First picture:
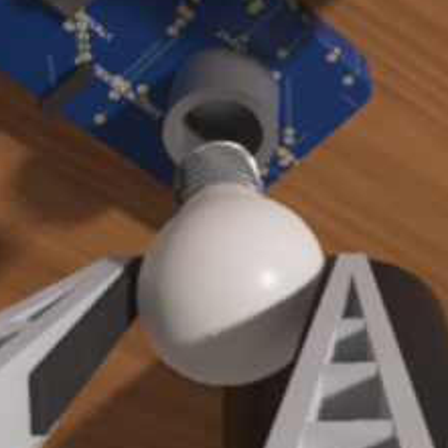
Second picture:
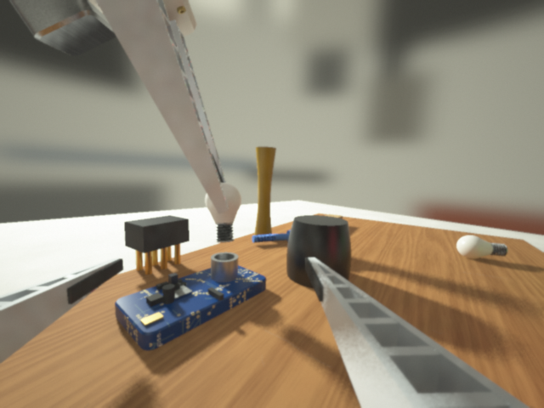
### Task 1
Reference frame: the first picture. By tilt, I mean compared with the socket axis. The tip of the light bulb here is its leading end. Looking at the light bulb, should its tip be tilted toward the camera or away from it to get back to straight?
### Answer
toward
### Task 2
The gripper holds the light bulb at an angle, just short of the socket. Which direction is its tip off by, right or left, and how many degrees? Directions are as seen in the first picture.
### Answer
Left, 8 degrees
